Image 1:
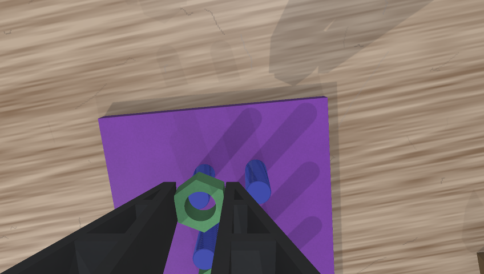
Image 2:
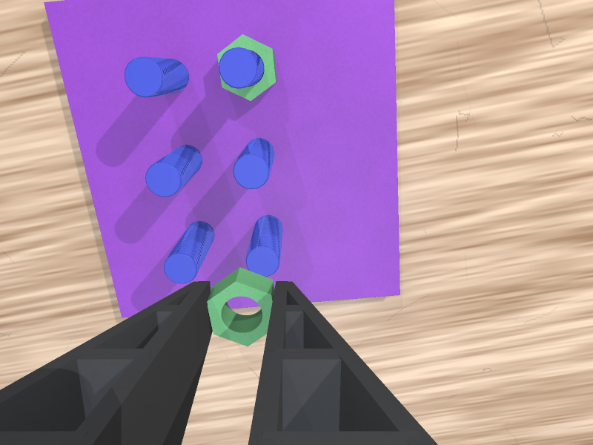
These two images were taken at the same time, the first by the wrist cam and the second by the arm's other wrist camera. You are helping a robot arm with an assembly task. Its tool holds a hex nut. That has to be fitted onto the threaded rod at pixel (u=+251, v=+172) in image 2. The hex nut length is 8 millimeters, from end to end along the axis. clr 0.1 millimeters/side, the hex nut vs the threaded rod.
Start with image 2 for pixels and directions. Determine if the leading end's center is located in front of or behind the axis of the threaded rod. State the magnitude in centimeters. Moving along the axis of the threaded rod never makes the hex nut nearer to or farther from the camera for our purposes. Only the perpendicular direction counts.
behind, 3.1 cm
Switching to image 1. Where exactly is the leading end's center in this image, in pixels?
(203, 196)
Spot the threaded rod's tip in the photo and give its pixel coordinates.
(204, 259)
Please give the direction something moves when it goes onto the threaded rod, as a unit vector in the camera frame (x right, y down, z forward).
[0.00, -0.22, 0.98]
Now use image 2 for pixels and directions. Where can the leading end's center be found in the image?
(245, 298)
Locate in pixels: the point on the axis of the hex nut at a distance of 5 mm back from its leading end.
(243, 307)
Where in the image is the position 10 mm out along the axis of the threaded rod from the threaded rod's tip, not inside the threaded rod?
(247, 180)
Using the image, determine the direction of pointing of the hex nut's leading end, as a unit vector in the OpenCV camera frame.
[0.00, -0.32, 0.95]
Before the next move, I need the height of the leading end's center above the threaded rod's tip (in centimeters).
1.1 cm
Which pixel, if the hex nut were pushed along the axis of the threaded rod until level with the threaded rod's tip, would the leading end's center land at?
(249, 279)
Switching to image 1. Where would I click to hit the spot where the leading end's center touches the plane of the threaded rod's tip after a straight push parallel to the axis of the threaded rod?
(206, 184)
